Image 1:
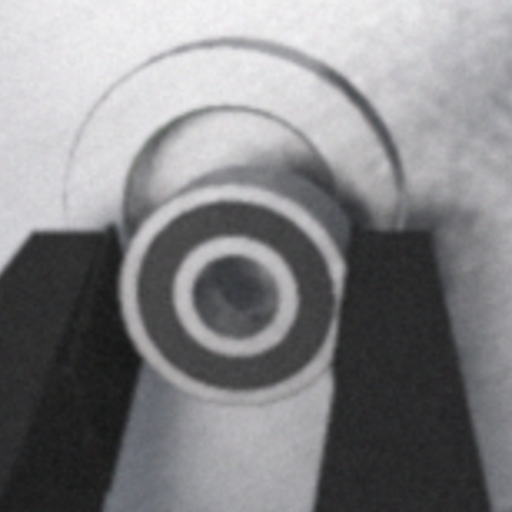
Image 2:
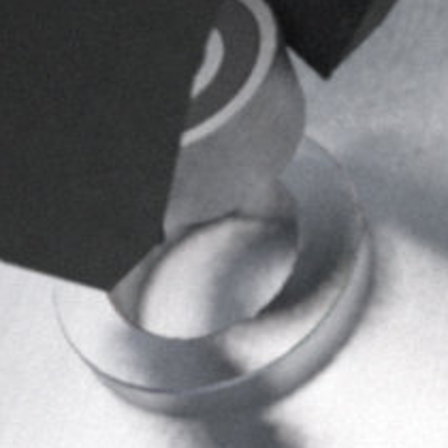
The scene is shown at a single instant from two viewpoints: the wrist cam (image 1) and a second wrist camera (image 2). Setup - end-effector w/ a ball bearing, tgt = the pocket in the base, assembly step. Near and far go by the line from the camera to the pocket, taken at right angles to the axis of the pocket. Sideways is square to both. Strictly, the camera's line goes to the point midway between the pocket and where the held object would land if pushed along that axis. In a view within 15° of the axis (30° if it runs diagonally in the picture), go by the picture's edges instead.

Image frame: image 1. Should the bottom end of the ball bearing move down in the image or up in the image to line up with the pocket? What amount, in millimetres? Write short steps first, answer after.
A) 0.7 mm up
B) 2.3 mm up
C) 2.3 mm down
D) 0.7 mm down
Leading end at (254, 273), pocket at (232, 214)
Gap along the axis ≈ 16.2 mm
Pushed straight in, it lands at (279, 234)
Its miss has a component of 20.2 px down in the image
Scale that way ≈ 8.73 px/mm
Offset = 20.2 / 8.73 = 2.3 mm
Answer: B
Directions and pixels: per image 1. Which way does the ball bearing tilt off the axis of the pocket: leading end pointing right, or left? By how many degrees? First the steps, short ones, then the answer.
Leading end at (254, 273)
10 mm back along its center line: (235, 297)
If it were straight, that would be at (235, 300)
The difference has a component of 0.4 px right
At about 10.37 px/mm, that's 0.4 / 10.37 = 0.0 mm
Its tail end leans asin(0.0 / 10) = 0° that way
Answer: 0°
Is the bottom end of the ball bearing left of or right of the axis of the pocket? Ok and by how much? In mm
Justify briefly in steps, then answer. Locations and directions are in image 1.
Leading end at (254, 273), pocket at (232, 214)
Gap along the axis ≈ 16.2 mm
Pushed straight in, it lands at (279, 234)
Its miss has a component of 45.7 px right
Scale that way ≈ 9.0 px/mm
Offset = 45.7 / 9.0 = 5.1 mm
Answer: 5.1 mm right
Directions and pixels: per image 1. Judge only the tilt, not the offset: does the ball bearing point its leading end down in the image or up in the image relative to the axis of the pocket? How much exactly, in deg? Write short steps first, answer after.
Leading end at (254, 273)
10 mm back along its center line: (235, 297)
If it were straight, that would be at (235, 300)
The difference has a component of 3.5 px up in the image
At about 9.91 px/mm, that's 3.5 / 9.91 = 0.4 mm
Its tail end leans asin(0.4 / 10) = 2° that way, so its leading end points down in the image
Answer: 2° down
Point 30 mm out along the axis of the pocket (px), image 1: (172, 288)
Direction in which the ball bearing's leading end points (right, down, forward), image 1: [0.00, -0.28, 0.96]
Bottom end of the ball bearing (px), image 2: (199, 135)
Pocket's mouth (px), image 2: (199, 247)
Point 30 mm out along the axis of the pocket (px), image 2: (97, 65)
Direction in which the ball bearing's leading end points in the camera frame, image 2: [0.33, 0.46, 0.82]
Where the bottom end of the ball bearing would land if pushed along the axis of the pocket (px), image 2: (243, 226)
